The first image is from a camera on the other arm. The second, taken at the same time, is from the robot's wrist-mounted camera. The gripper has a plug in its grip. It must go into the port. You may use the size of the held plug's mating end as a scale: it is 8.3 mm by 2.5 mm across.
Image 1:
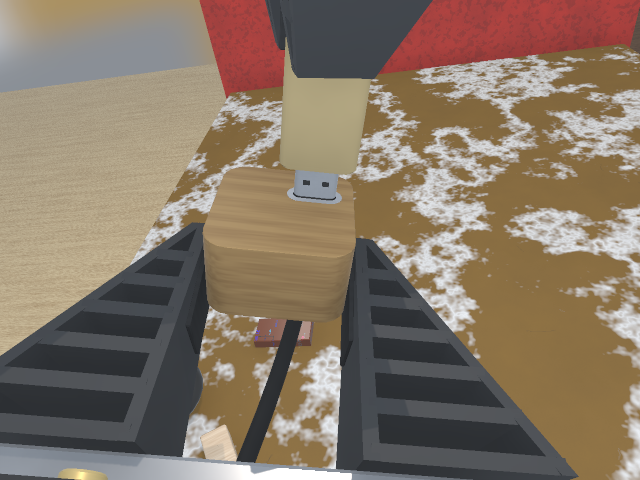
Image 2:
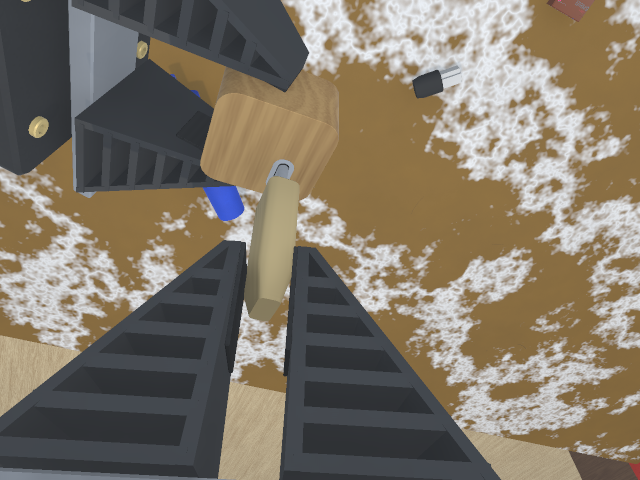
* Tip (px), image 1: [314, 194]
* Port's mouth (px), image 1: [314, 195]
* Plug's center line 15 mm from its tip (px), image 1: [322, 123]
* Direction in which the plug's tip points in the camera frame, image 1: [-0.10, 0.79, 0.60]
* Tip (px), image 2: [279, 176]
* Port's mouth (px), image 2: [279, 175]
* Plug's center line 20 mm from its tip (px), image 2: [272, 241]
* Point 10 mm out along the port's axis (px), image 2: [276, 206]
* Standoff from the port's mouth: 0.2 mm
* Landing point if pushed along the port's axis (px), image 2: [279, 175]
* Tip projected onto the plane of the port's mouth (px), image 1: [314, 195]
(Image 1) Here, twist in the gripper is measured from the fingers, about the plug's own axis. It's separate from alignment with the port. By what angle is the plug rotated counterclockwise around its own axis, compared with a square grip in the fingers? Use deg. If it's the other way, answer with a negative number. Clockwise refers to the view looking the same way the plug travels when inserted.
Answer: -16
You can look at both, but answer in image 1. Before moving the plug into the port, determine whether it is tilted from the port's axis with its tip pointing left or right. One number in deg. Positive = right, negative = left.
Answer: 0
